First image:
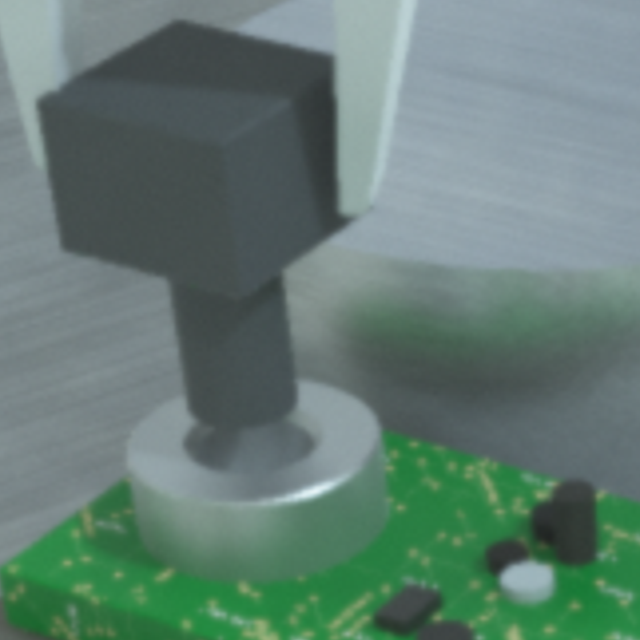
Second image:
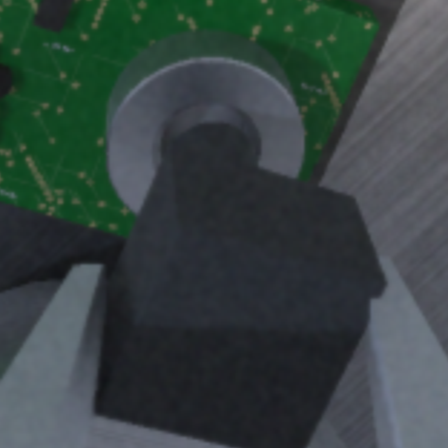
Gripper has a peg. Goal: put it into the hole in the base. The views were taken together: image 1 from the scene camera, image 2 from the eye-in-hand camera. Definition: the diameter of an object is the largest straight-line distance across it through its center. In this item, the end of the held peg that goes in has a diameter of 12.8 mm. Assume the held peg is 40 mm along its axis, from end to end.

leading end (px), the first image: [243, 402]
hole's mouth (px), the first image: [253, 438]
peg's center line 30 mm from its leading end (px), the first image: [209, 162]
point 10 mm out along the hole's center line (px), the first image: [243, 362]
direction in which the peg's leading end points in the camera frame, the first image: [0.00, 0.79, 0.62]
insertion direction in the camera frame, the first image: [0.00, 0.79, 0.62]
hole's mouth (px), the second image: [206, 150]
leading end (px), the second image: [211, 162]
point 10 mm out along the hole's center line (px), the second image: [212, 186]
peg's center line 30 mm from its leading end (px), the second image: [232, 294]
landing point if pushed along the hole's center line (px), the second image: [208, 143]
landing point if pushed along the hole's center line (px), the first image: [248, 443]

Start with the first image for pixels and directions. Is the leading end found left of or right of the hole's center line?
left

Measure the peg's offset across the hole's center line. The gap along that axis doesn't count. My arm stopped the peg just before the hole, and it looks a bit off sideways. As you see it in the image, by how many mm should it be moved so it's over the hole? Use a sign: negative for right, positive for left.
-0.7 mm
